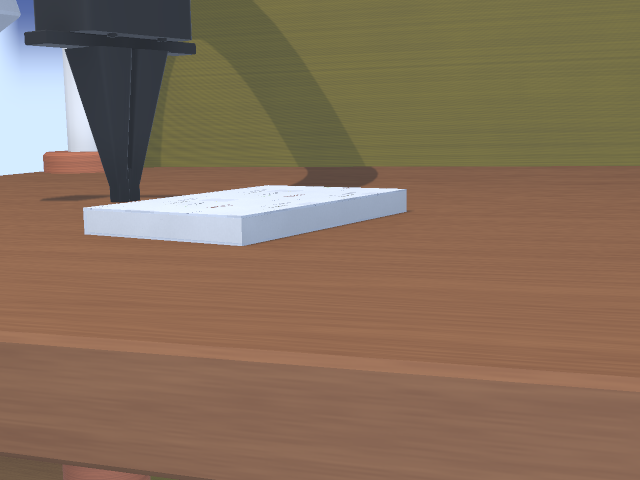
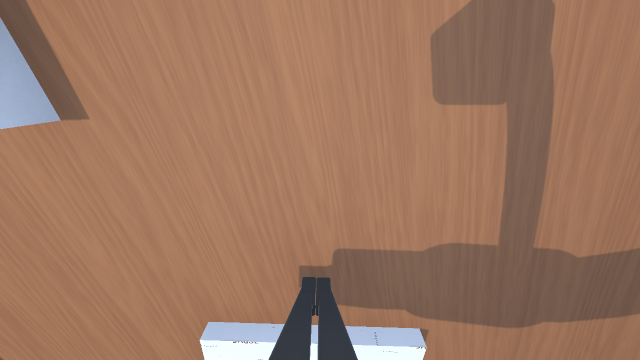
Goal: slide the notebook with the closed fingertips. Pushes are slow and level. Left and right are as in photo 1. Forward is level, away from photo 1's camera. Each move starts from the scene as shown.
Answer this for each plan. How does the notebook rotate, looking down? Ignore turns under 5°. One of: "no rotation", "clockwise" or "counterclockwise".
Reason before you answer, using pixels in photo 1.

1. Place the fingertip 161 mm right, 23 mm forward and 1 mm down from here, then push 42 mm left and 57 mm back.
Center of mass: (257, 209)
Path: (434, 193) to (362, 204)
Looking along the push, its line passes 32 mm left of the center of mass.
Pushing on the left turns it clockwise.
Answer: clockwise

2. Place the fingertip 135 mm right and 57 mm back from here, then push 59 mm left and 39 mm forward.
Center of mass: (257, 209)
Path: (399, 206) to (271, 201)
Looking along the push, its line passes 27 mm right of the center of mass.
Pushing on the right turns it counterclockwise.
Answer: counterclockwise

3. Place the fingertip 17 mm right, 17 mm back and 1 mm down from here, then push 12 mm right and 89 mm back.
Center of mass: (257, 209)
Path: (152, 205) to (139, 226)
Looking along the push, its line passes 49 mm right of the center of mass.
Pushing on the right turns it counterclockwise.
Answer: counterclockwise

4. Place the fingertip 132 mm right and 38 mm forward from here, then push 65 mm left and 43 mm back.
Center of mass: (257, 209)
Path: (378, 190) to (256, 199)
Looking along the push, its line passes 37 mm right of the center of mass.
Pushing on the right turns it counterclockwise.
Answer: counterclockwise

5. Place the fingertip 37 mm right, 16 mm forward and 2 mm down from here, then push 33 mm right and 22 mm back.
Center of mass: (257, 209)
Path: (201, 201) to (261, 203)
Looking along the push, its line passes 34 mm left of the center of mass.
Pushing on the left turns it clockwise.
Answer: clockwise
